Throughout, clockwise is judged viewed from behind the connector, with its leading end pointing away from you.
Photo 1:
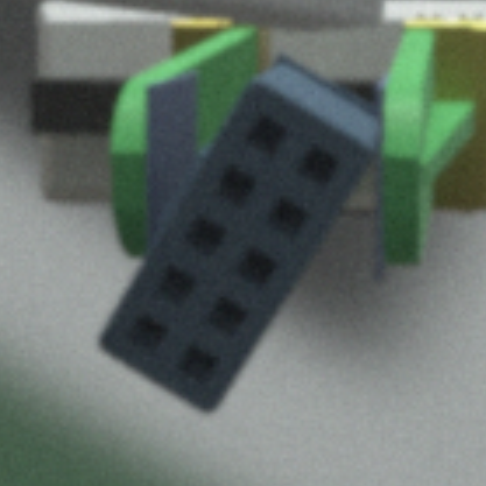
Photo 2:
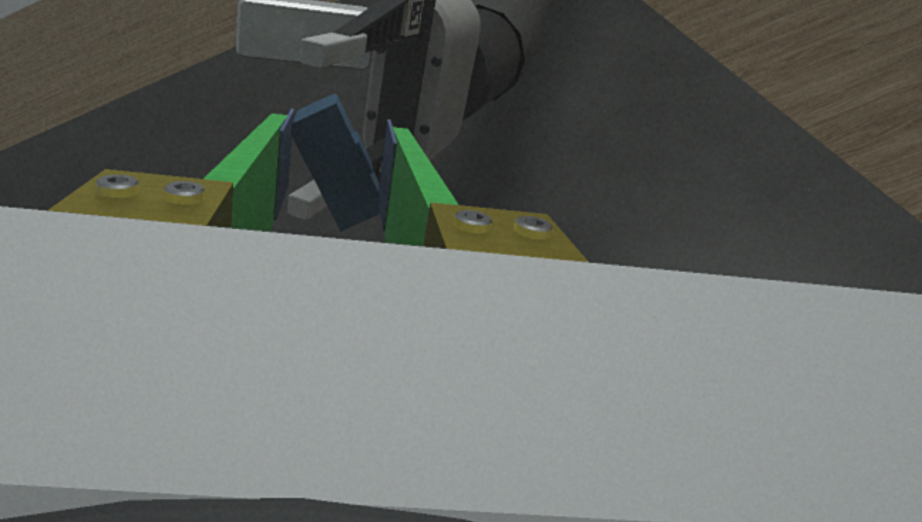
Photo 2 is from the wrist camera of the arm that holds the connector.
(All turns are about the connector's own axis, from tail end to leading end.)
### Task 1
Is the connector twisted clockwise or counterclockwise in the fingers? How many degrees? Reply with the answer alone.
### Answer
31.1° counterclockwise

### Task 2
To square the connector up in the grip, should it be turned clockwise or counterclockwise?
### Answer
Clockwise

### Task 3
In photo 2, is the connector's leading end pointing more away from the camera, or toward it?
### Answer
Away
